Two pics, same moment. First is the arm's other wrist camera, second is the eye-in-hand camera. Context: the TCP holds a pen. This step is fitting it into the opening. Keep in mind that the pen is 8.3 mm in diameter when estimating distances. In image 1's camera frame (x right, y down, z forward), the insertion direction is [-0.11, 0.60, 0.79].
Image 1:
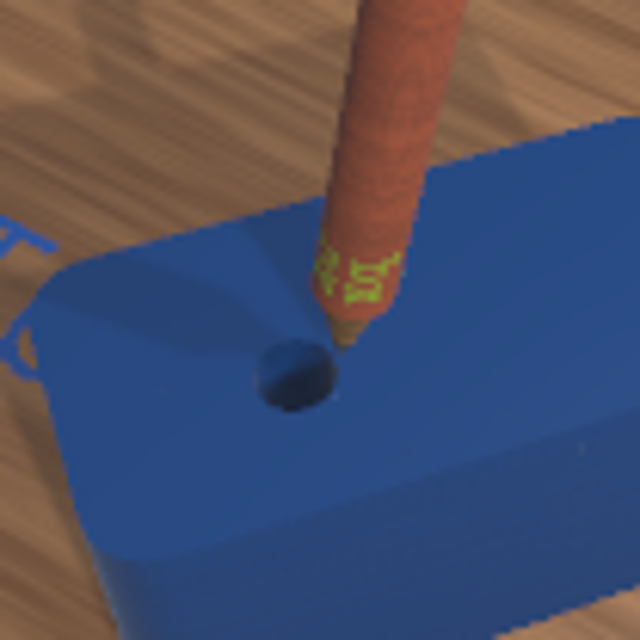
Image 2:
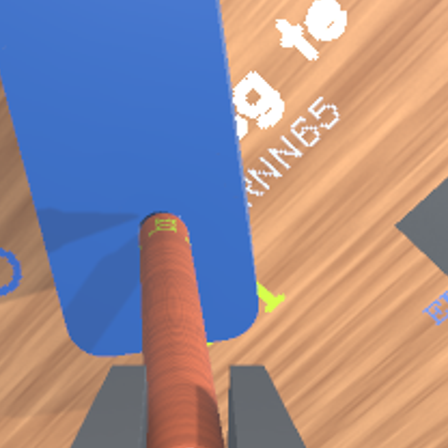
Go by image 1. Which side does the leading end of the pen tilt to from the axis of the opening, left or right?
left
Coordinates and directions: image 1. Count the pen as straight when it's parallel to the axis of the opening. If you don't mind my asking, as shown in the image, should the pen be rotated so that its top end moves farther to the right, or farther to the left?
Its top end should move 9° farther to the left.
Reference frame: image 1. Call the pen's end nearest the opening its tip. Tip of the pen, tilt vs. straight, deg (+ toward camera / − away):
-3°
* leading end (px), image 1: (340, 351)
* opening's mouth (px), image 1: (295, 375)
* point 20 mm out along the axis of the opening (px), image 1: (279, 263)
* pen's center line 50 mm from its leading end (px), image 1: (405, 35)
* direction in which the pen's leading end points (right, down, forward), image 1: [-0.26, 0.57, 0.78]
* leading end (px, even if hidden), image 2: (161, 217)
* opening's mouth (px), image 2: (161, 233)
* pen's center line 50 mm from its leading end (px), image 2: (171, 314)
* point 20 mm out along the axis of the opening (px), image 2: (158, 284)
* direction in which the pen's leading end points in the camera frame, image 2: [-0.05, -0.47, 0.88]
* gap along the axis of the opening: 4 mm
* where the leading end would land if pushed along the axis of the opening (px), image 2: (162, 209)
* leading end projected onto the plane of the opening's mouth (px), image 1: (342, 370)
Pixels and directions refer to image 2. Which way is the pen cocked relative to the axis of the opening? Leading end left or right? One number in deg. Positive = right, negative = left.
-2
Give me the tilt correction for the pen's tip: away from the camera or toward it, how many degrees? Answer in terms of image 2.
Toward the camera, 9°
